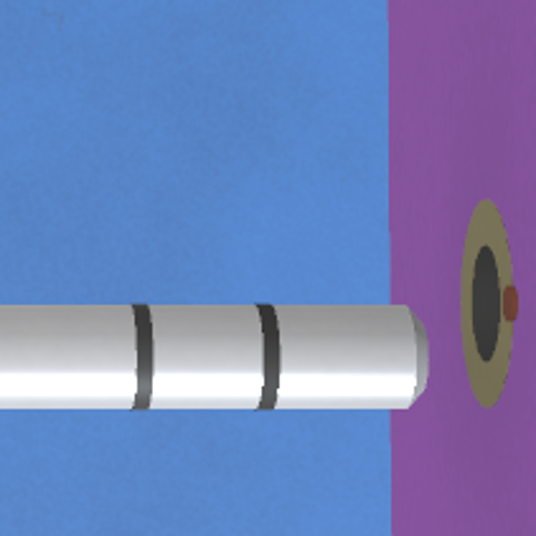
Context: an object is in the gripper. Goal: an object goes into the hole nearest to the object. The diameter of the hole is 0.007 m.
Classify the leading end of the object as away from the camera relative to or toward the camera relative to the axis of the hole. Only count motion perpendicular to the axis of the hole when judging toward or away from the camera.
away
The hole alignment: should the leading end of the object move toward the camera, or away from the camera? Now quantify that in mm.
toward, 1 mm
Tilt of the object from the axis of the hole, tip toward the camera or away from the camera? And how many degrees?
away, 1°
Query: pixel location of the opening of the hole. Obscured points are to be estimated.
(486, 303)
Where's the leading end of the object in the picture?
(419, 357)
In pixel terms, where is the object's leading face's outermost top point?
(419, 320)
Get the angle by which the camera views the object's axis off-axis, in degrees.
77°
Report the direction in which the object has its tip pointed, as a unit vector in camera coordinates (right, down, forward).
[1.00, 0.00, 0.00]
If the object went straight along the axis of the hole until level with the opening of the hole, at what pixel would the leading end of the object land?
(480, 357)
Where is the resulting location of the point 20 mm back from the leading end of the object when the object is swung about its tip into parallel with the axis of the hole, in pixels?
(88, 357)
